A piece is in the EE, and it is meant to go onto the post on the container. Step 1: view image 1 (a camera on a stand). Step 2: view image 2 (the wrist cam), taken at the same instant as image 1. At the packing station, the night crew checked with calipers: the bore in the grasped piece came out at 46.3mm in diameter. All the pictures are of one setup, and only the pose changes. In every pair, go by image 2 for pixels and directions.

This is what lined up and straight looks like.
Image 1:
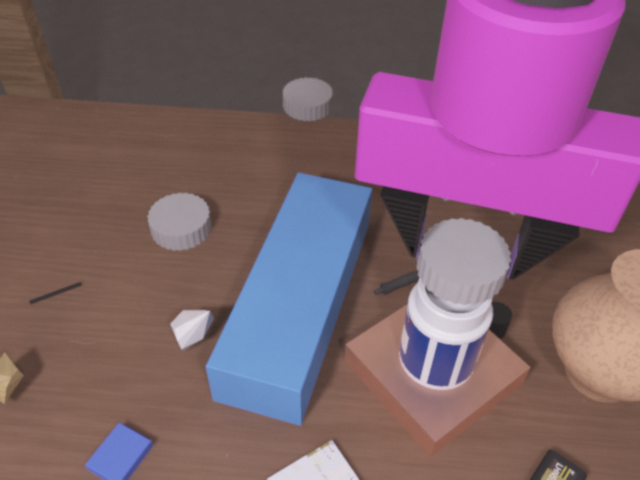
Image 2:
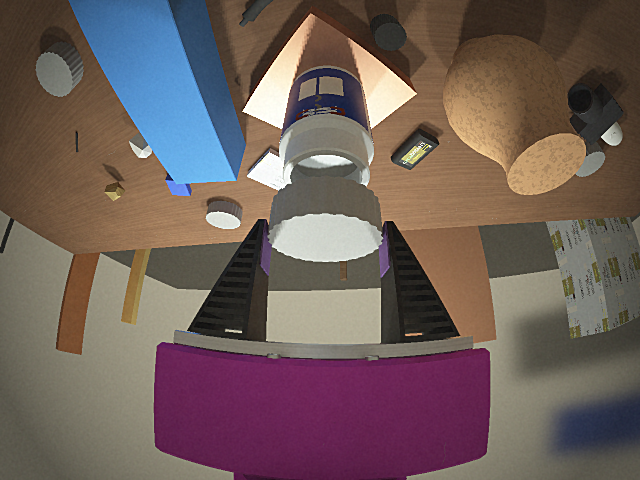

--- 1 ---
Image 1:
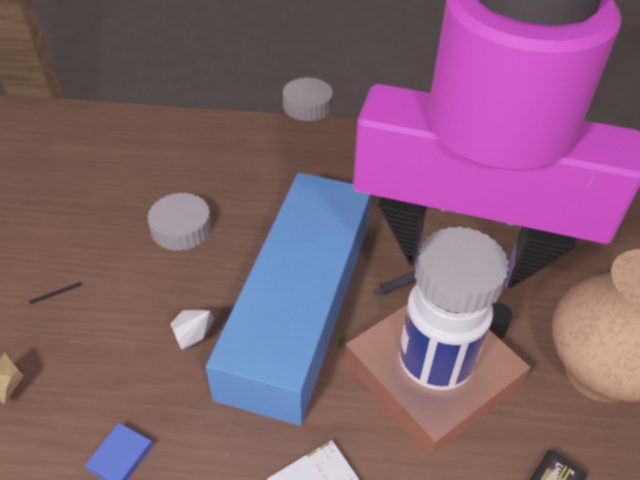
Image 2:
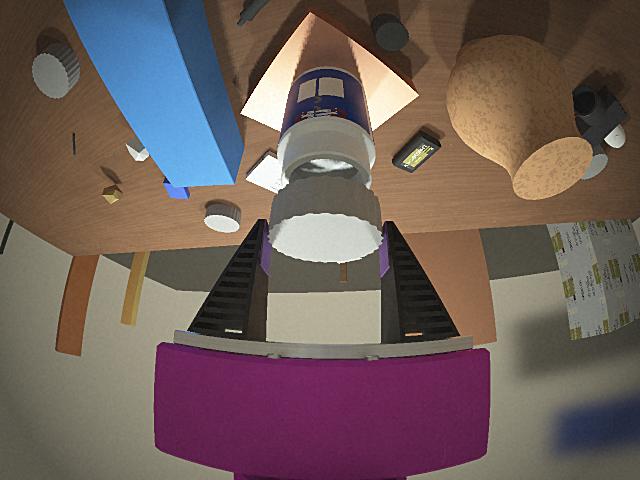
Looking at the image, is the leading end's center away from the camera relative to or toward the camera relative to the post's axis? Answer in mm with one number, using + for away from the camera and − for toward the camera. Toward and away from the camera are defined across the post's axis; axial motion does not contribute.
2.5

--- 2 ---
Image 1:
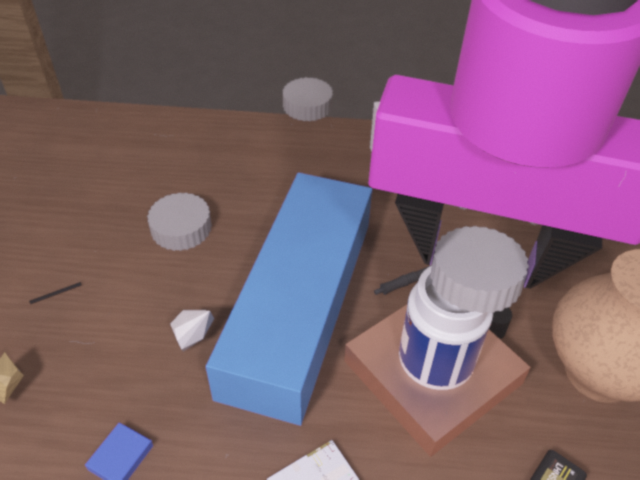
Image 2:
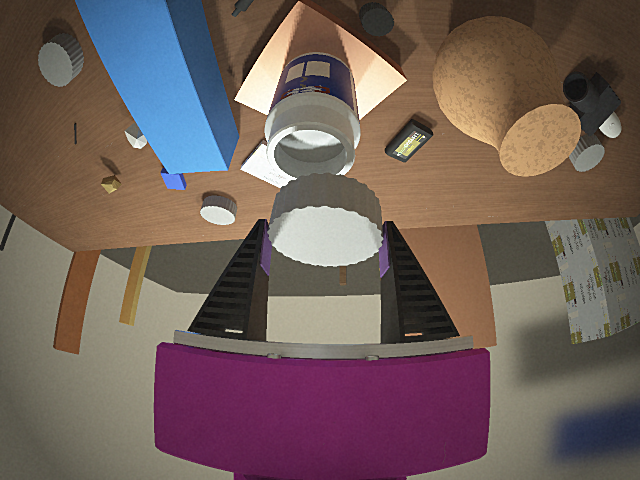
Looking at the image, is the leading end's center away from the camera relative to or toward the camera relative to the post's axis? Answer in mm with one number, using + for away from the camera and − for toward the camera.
9.8

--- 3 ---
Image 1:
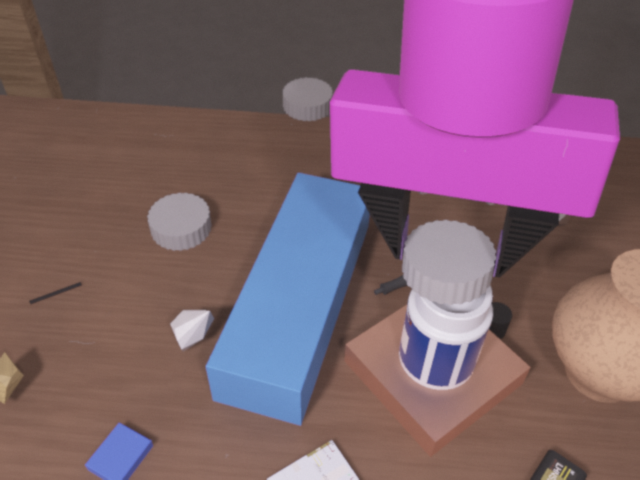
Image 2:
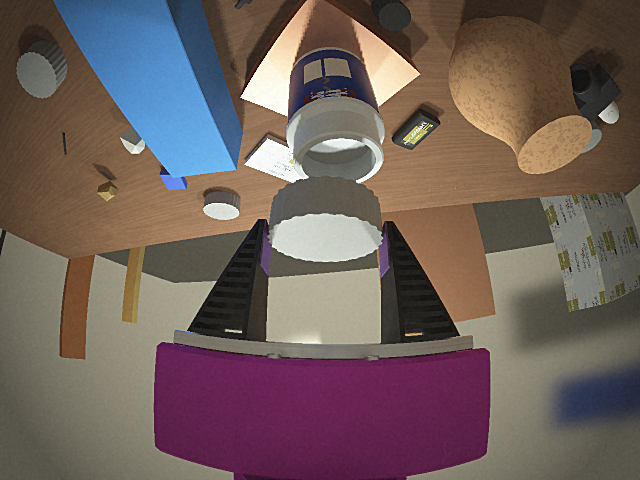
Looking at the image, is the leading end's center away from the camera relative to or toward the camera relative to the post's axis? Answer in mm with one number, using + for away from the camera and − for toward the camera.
6.1
